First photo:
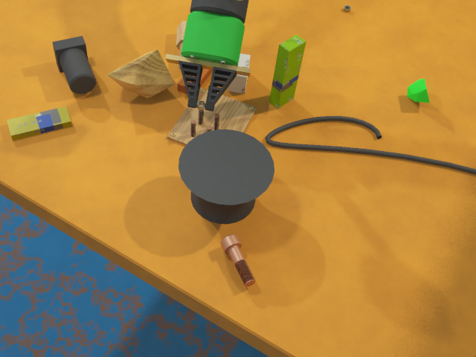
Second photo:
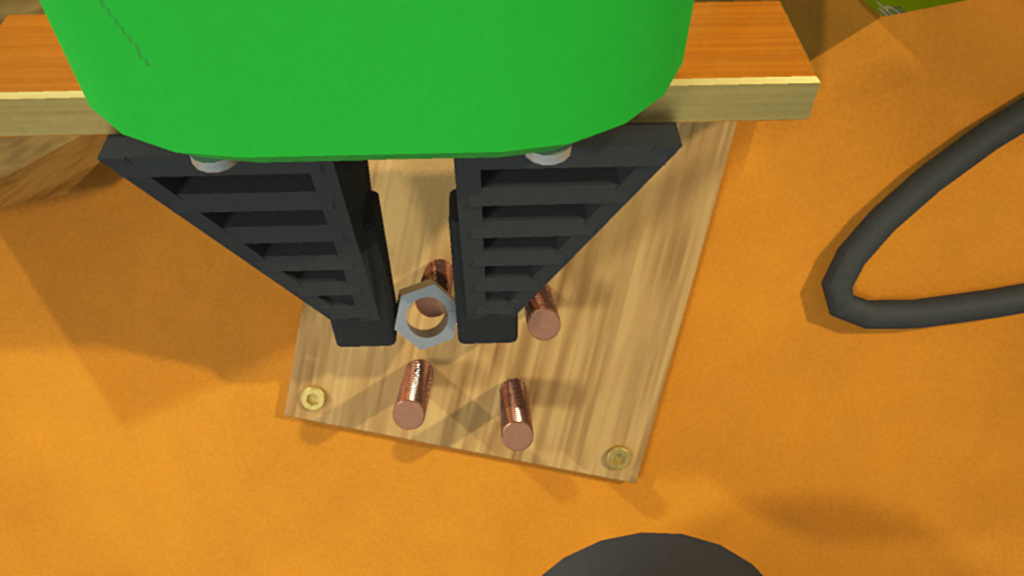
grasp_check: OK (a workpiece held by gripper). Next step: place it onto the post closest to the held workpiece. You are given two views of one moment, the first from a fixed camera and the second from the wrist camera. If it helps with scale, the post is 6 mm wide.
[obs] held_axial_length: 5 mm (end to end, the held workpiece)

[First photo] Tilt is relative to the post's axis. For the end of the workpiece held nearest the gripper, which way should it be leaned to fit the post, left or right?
left

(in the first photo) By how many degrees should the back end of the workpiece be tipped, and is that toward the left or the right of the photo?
10°, toward the left.

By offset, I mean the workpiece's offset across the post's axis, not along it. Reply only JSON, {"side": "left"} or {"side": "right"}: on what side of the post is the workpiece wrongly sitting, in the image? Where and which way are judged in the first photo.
{"side": "left"}

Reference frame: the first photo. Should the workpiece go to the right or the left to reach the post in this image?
The right
